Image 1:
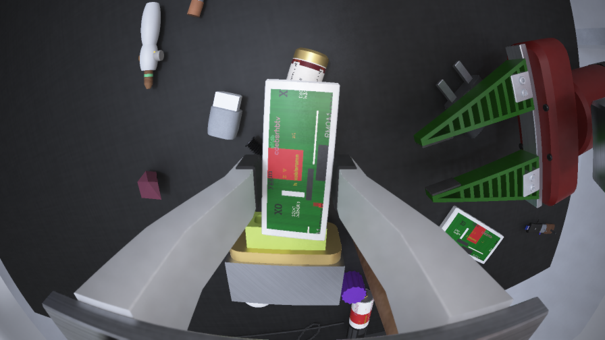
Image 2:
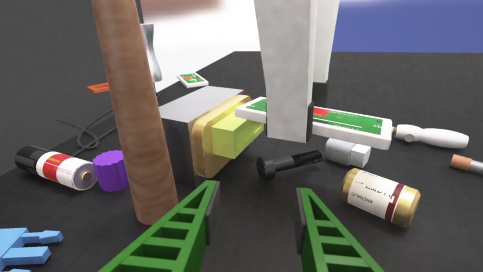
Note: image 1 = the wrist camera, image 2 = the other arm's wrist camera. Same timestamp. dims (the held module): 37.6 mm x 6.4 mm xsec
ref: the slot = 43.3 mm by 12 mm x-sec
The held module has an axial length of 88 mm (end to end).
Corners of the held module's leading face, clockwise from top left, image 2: x=235, y=108, x=259, y=98, x=258, y=103, x=234, y=115
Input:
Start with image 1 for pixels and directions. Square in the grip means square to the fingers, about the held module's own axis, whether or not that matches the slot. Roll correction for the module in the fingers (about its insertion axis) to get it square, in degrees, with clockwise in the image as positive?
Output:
-5°
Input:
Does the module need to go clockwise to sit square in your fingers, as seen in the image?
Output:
No
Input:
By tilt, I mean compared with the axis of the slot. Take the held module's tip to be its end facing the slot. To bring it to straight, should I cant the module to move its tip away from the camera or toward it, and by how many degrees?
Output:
Tip away from the camera, 2°
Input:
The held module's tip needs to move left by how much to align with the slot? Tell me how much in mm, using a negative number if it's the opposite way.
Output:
+4.3
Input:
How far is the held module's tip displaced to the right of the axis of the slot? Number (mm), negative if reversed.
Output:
+4.3
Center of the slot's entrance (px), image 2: x=250, y=130
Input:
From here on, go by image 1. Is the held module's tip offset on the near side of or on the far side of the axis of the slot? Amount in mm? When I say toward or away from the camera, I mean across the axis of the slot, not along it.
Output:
21.2 mm to the near side
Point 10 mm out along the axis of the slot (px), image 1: x=286, y=206
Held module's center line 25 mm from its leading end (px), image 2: x=281, y=112
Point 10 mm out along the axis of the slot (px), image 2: x=262, y=132
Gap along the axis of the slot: 0.9 mm
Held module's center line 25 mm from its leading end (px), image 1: x=295, y=197
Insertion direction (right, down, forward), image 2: [-0.89, -0.18, 0.42]
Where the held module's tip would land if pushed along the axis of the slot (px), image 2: x=246, y=105
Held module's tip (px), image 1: x=293, y=236
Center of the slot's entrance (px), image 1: x=286, y=220
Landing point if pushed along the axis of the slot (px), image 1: x=293, y=237
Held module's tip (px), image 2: x=247, y=106
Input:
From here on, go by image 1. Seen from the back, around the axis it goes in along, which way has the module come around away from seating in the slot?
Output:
Clockwise
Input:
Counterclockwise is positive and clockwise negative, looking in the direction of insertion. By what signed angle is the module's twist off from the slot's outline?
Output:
-5°
